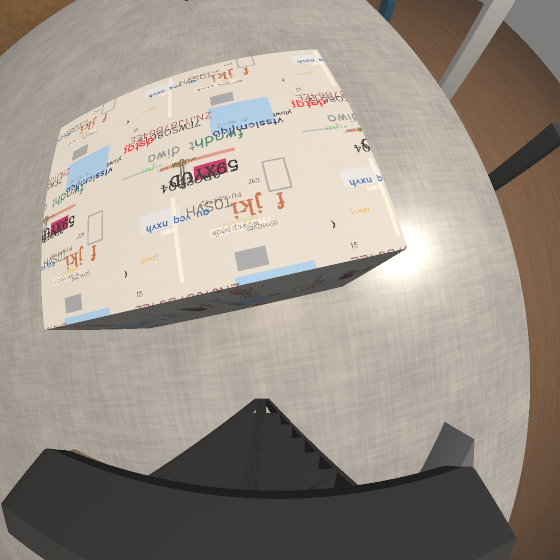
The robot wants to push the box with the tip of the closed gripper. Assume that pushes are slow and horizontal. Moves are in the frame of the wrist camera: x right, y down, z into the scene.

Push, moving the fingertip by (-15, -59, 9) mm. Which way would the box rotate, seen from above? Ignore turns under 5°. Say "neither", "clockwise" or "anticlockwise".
neither

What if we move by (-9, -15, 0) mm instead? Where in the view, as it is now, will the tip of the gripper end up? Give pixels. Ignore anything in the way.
(240, 369)

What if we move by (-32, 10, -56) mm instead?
(144, 497)
